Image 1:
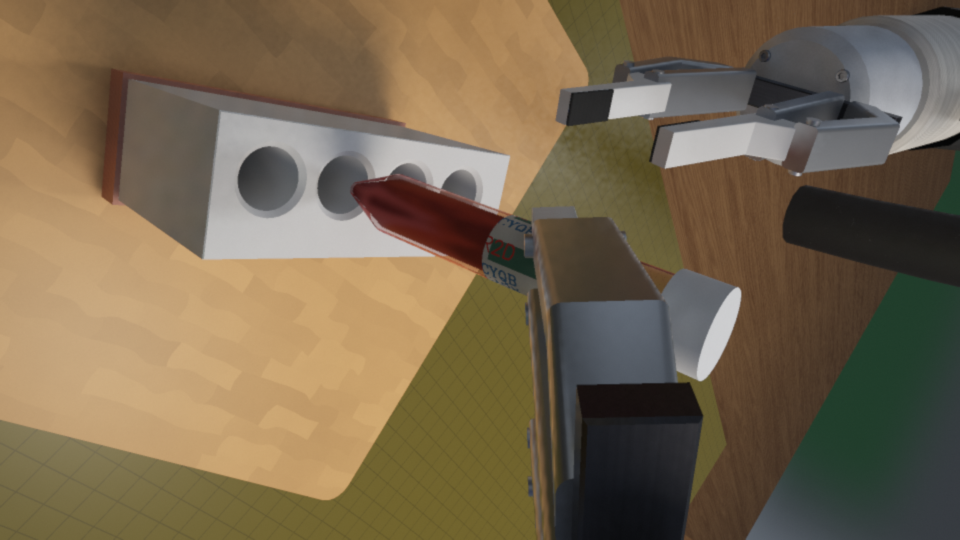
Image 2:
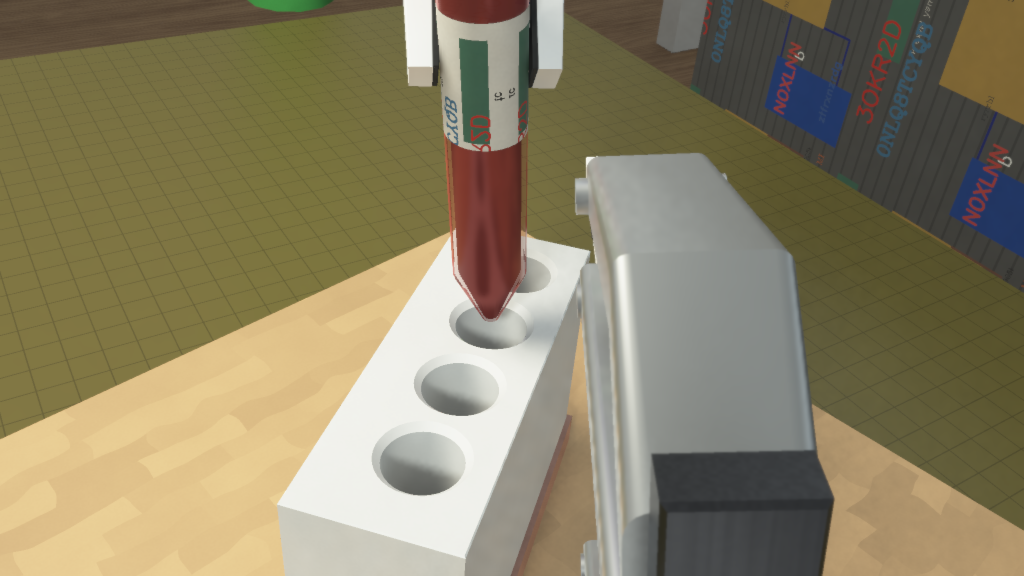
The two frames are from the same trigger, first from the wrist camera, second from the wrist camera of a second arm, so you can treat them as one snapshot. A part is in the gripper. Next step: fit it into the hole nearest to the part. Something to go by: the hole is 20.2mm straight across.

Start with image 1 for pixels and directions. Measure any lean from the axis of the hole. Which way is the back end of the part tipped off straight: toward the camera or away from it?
The back end is tipped away from the camera.
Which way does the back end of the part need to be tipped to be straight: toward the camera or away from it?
The back end needs to be tipped toward the camera.
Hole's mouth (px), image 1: (346, 186)
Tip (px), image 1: (355, 188)
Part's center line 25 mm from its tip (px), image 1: (409, 210)
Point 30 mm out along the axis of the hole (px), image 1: (402, 208)
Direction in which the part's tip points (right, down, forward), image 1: [-0.78, -0.34, 0.53]
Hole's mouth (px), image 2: (491, 321)
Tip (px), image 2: (490, 315)
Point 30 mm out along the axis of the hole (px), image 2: (498, 231)
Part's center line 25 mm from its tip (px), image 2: (489, 247)
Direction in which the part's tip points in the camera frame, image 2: [0.00, 0.73, 0.69]
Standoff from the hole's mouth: 3.2 mm
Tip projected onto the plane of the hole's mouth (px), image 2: (490, 324)
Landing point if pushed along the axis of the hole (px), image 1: (350, 186)
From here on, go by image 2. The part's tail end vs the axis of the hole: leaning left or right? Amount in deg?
4.1 deg left
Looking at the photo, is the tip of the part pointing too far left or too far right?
It's pointing too far right.
